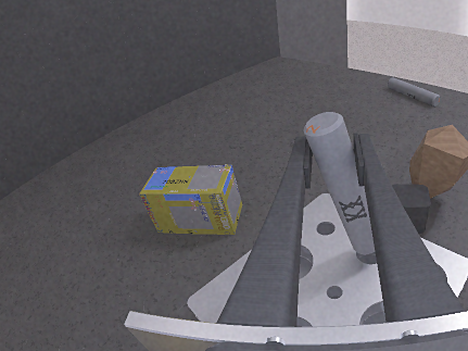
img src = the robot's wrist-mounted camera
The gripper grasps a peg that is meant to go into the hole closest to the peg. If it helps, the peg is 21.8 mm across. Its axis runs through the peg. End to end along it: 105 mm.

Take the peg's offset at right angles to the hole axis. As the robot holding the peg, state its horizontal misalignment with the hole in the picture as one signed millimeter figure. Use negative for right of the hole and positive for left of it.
+2.6 mm
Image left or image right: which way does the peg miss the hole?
Image left
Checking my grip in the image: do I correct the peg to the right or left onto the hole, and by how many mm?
Right, 2.6 mm
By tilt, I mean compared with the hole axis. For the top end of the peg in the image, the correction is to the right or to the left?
right
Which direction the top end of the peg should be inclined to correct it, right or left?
It should be inclined to the right.
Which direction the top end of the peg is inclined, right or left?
It is inclined to the left.
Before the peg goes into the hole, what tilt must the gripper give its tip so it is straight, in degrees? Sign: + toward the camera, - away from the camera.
+4.2°
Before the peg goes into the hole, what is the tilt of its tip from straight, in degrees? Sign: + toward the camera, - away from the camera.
-4.2°
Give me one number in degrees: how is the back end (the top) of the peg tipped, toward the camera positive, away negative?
+4.2°
